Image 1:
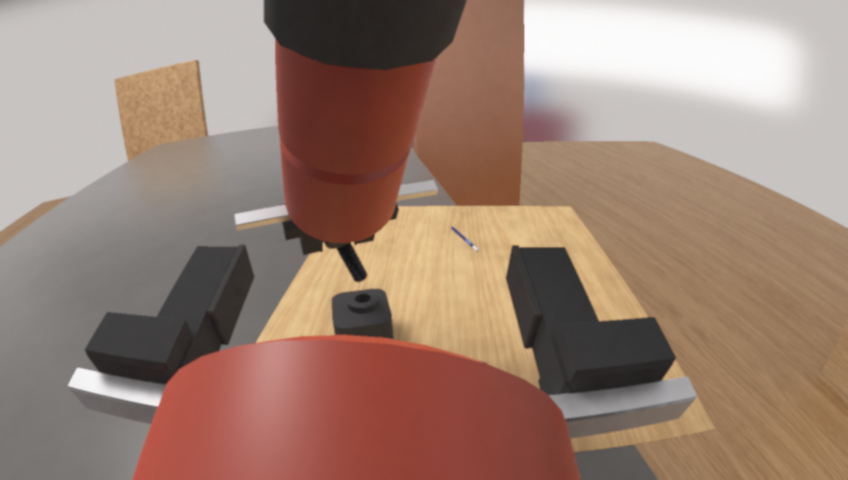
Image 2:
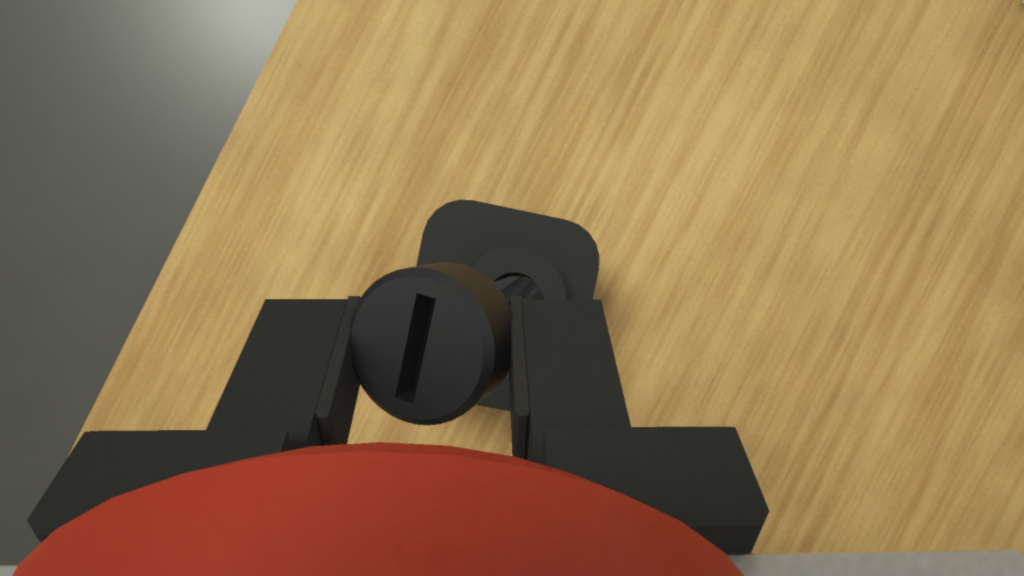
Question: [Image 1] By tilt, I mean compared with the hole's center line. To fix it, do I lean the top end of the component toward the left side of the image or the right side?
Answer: Right side

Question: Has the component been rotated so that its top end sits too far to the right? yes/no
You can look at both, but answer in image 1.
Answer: no

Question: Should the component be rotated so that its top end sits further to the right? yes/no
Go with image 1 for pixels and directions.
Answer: yes

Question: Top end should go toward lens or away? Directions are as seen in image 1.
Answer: away
